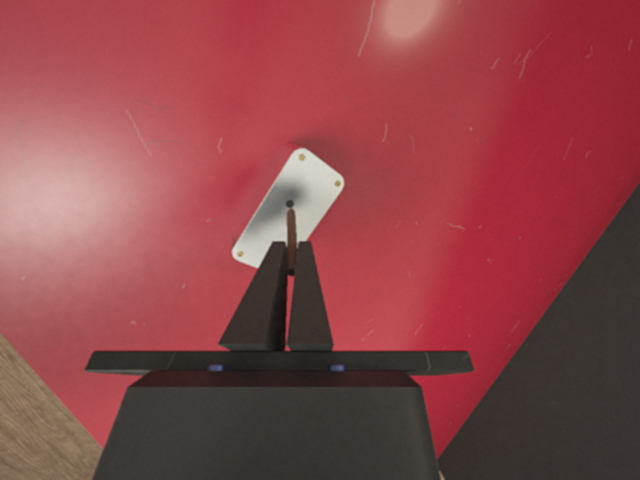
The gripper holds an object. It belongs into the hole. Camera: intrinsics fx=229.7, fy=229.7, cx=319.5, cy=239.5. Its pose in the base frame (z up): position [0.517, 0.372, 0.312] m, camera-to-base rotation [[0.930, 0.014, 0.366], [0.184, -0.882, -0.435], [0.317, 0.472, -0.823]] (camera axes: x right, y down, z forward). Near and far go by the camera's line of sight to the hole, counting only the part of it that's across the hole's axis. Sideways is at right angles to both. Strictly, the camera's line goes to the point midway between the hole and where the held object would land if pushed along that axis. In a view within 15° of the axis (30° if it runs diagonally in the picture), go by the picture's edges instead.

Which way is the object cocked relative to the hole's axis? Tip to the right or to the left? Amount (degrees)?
Right, 15 degrees
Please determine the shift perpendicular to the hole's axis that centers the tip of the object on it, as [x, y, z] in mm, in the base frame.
[1.5, 0.5, 0.0]
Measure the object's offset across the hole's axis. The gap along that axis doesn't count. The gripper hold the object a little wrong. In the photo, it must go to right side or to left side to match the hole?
Right side
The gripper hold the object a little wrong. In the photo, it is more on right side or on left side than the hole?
Left side
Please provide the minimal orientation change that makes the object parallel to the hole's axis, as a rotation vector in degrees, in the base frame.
[-12, 10, 0]
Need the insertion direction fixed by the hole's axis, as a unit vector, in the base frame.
[0.00, 0.00, -1.00]
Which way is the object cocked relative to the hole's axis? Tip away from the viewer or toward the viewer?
Toward
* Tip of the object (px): [291, 210]
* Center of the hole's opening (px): [290, 204]
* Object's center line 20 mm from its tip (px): [291, 231]
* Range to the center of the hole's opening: 14.5 cm
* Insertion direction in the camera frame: [-0.32, -0.47, 0.82]
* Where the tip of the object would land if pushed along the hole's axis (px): [287, 204]
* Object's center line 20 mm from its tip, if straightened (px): [299, 225]
